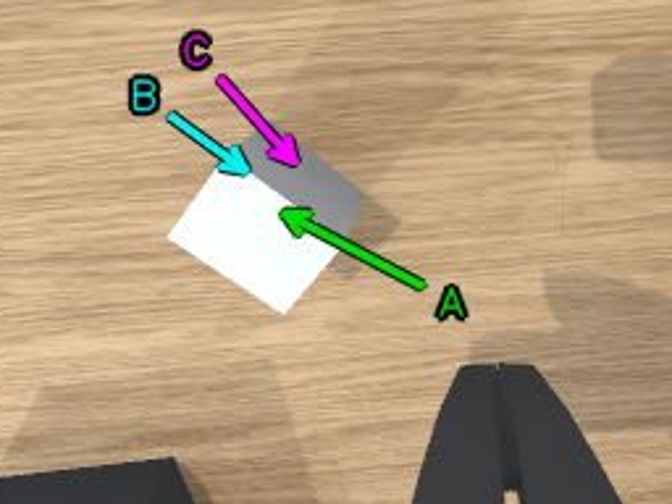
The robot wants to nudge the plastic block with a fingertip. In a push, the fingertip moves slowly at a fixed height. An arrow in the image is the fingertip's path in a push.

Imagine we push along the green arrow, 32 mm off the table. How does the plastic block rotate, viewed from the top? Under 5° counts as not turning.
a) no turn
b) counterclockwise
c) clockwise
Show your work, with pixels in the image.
The push goes from [421, 285] to [285, 213].
In the image, it goes mostly left.
The center of mass is at [276, 212]. Projected to the push's height, it's at [269, 222].
The push's line passes above the center of mass.
Pushing left, above the center of mass, turns it counterclockwise.
Answer: b
